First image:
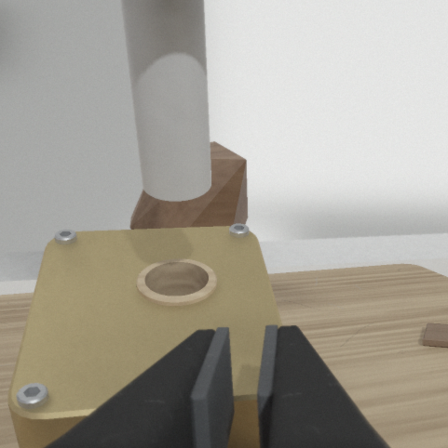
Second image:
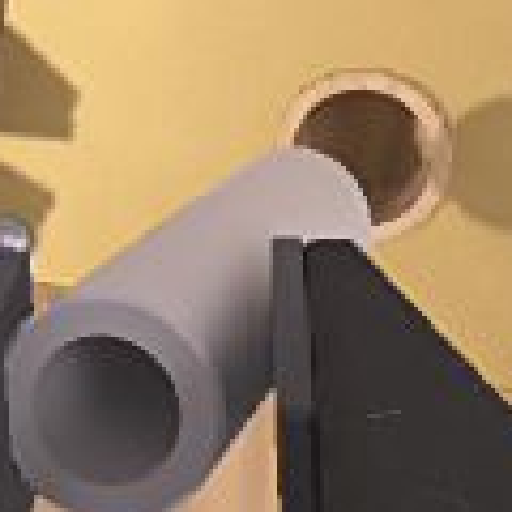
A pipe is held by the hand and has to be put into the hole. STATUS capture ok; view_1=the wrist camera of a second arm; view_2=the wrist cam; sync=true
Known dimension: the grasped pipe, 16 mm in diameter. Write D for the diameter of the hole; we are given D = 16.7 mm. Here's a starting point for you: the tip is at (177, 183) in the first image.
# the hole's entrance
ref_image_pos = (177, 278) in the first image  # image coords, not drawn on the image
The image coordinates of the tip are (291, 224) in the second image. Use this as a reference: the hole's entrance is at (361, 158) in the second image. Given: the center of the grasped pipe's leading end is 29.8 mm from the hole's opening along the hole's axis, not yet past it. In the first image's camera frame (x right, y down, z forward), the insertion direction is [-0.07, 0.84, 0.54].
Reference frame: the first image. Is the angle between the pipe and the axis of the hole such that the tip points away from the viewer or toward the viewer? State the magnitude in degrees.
6 deg away
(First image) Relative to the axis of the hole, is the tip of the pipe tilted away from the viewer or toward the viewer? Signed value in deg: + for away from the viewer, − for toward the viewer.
+6
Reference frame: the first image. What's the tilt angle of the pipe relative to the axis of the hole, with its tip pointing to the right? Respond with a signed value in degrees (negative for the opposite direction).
+2
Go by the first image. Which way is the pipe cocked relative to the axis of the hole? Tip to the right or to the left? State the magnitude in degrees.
2 deg right
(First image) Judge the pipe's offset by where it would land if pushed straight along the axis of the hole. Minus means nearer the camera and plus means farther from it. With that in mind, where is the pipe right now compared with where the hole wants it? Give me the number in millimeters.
-4.6 mm
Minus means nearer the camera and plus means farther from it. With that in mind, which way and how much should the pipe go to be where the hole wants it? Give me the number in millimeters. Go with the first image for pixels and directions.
+4.6 mm
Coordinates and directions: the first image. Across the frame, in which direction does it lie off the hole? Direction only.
right
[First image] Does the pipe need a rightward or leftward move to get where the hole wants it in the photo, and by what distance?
Leftward, 1.1 mm
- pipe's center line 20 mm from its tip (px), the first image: (171, 102)
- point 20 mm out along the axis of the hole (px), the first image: (173, 211)
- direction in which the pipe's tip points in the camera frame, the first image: [-0.06, 0.78, 0.63]
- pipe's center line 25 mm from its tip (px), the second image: (231, 285)
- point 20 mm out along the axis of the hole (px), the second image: (347, 200)
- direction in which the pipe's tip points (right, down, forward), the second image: [0.19, -0.15, 0.97]
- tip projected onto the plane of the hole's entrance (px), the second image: (321, 158)
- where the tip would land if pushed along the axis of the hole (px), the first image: (181, 287)
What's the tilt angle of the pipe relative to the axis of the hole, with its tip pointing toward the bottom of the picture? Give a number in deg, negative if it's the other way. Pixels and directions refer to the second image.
+3
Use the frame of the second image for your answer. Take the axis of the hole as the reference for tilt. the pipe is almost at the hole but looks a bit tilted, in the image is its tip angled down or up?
its tip is angled down.
